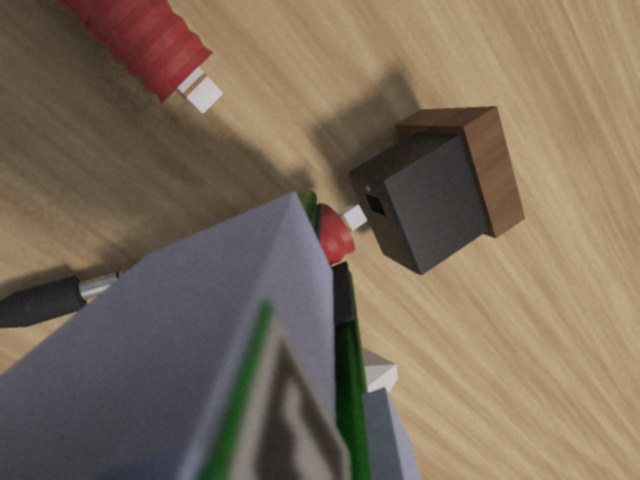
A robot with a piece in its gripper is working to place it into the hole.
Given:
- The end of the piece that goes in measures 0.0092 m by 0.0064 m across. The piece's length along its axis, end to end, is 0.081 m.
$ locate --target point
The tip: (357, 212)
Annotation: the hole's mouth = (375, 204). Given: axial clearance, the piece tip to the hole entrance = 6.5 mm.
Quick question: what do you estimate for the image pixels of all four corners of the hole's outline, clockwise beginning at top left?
(364, 193), (378, 198), (386, 217), (372, 211)

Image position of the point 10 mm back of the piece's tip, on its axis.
(335, 227)

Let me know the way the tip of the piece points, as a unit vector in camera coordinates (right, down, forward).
[0.80, -0.54, 0.26]

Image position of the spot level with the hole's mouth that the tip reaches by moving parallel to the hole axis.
(372, 203)

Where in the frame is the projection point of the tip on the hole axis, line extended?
(360, 214)

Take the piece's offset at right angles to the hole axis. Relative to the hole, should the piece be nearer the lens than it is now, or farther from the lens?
Nearer

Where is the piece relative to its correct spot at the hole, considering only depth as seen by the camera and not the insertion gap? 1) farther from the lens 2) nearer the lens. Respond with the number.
1

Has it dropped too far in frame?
No

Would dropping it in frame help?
Yes

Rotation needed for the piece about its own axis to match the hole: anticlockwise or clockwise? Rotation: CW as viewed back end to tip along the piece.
clockwise

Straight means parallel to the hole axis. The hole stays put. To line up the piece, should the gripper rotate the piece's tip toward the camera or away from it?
Rotate the tip 4° toward the camera.

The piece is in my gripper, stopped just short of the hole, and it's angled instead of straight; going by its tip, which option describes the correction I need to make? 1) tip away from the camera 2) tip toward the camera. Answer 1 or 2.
2

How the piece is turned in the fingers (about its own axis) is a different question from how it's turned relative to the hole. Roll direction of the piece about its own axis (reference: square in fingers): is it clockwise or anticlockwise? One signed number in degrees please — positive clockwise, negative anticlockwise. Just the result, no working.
-5
